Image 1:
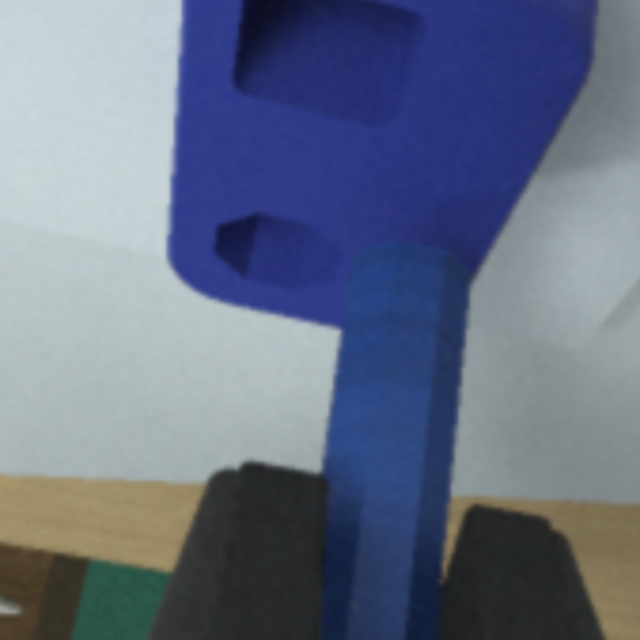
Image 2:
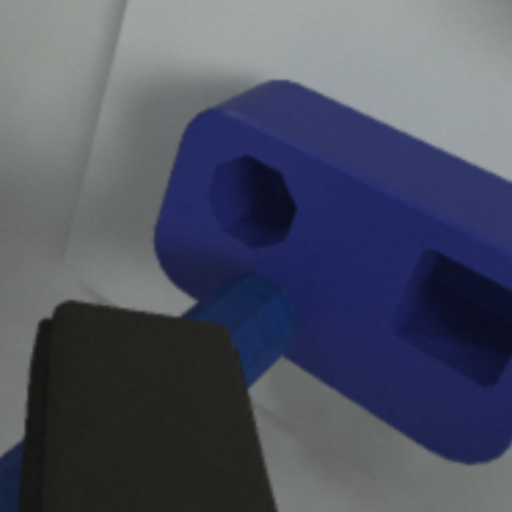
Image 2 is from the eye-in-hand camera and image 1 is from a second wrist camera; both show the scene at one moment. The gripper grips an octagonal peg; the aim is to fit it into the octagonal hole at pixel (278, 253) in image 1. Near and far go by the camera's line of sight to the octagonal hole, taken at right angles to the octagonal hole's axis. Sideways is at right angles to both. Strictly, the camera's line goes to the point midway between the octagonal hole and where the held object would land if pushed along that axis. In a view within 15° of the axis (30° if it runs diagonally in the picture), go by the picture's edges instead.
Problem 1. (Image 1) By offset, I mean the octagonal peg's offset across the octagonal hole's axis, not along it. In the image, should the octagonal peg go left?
Yes
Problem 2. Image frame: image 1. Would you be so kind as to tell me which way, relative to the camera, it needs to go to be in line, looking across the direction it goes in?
Away from the camera
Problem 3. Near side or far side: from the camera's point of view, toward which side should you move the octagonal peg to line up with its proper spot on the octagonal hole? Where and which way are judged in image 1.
Far side
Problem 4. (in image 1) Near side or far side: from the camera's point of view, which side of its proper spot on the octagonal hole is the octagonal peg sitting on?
Near side
